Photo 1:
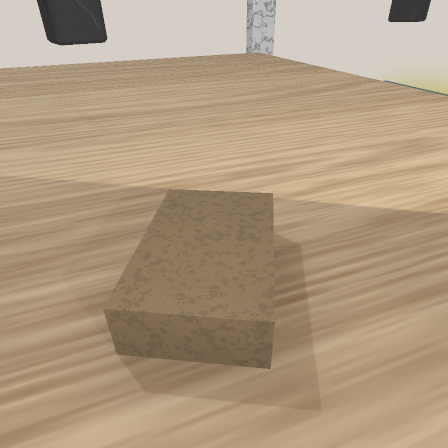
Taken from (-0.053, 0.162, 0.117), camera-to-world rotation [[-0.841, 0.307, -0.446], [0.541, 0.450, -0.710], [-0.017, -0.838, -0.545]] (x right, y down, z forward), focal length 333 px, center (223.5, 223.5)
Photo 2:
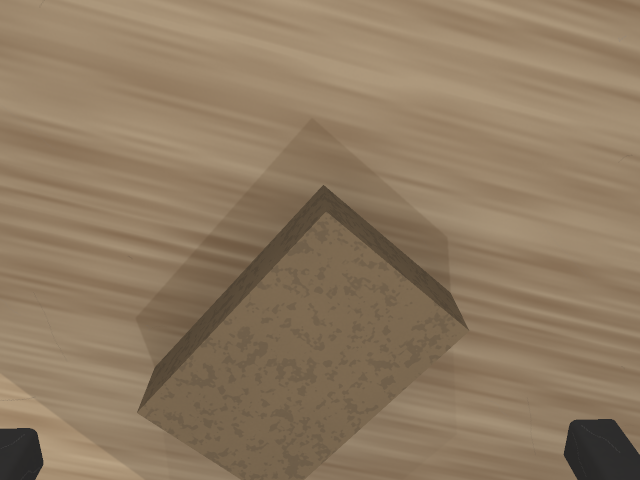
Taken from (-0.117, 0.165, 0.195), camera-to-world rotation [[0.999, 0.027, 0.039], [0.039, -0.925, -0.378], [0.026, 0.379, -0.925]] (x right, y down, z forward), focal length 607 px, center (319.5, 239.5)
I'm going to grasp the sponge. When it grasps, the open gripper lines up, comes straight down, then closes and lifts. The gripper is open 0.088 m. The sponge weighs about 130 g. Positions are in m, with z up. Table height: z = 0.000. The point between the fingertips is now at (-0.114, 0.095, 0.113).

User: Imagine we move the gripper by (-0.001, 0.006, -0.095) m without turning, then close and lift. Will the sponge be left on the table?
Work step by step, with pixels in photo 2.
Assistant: Open fingertips: (158, 216) and (444, 214)
Their height above the table: 0.019 m
Way in: clear.
The fingers overlap it by 0.008 m from their tips.
They meet a corner or a slope.
That's too steep for friction to hold.
Answer: Yes

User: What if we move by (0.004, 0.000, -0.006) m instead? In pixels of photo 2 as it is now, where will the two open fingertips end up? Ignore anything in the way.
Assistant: (78, 421) and (572, 414)

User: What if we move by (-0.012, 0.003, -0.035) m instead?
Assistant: (49, 323) and (451, 319)
